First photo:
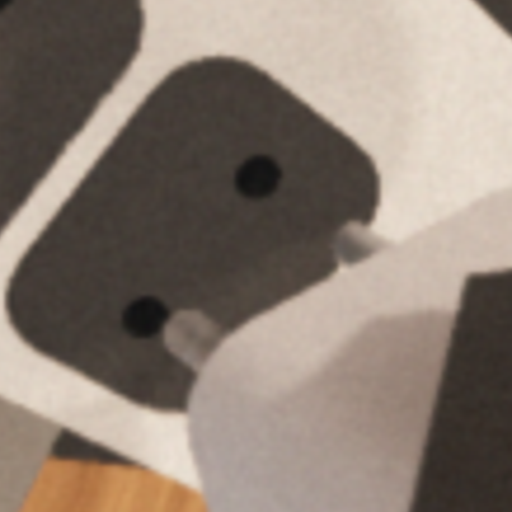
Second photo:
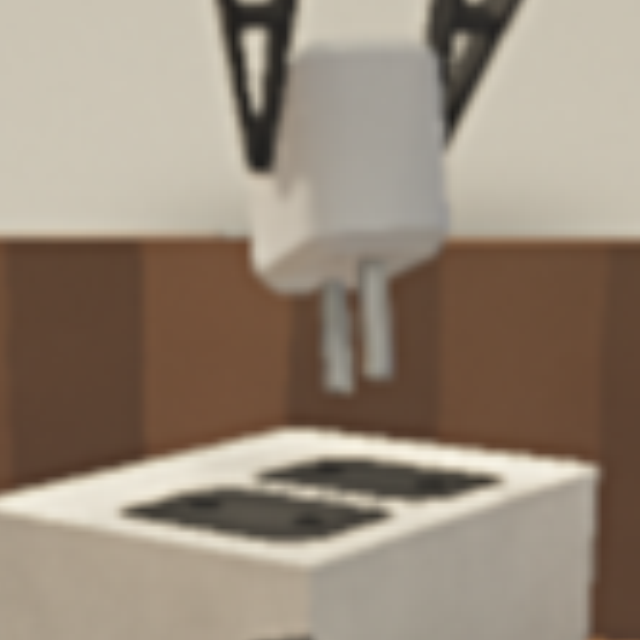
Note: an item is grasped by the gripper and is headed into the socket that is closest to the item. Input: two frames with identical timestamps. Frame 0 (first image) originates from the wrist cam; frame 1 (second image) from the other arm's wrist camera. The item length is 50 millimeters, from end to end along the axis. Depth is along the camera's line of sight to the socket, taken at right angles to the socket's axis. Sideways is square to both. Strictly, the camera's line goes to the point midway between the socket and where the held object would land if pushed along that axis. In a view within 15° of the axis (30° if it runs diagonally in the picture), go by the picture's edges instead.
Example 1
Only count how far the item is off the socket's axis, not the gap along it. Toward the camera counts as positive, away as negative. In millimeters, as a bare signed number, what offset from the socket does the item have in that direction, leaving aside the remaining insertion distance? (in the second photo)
-1.9

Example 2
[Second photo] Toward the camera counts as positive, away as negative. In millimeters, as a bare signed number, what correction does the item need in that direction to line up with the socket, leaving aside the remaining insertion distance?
1.9

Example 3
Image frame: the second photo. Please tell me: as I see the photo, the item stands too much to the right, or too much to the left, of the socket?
Too much to the left

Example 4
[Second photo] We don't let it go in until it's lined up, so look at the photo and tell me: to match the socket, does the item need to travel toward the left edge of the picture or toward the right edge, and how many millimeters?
Toward the right edge, 3.4 mm

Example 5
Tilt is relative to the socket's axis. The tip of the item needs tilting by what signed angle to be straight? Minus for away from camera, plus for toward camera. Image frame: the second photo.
-13°

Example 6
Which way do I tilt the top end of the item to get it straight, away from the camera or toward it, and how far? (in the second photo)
Toward the camera, 13 degrees

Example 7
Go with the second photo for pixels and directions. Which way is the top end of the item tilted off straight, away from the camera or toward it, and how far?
Away from the camera, 13 degrees

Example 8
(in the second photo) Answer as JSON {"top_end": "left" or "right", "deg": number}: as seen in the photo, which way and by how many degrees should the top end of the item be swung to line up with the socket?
{"top_end": "right", "deg": 5}
